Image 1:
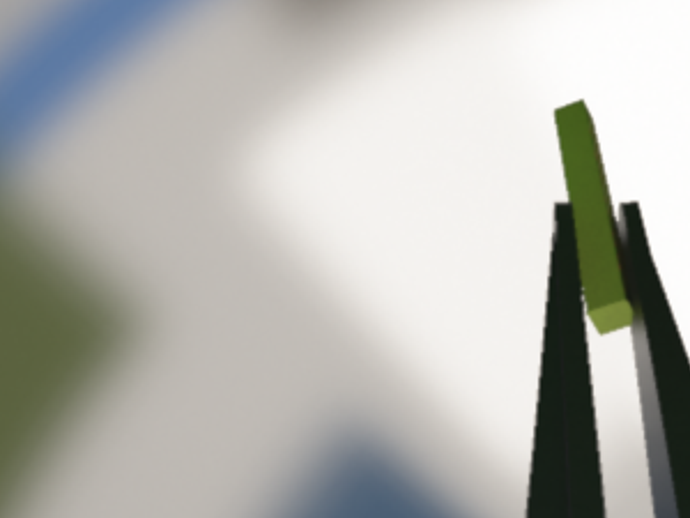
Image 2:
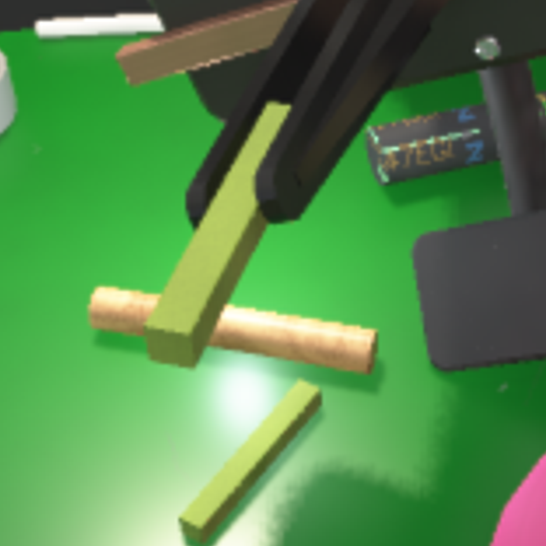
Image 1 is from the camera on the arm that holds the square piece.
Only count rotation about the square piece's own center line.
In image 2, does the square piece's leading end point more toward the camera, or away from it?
Toward
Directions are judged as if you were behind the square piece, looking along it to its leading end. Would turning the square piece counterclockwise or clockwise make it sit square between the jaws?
Clockwise
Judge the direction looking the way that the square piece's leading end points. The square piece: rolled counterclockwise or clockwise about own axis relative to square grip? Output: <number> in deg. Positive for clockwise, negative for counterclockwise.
-23
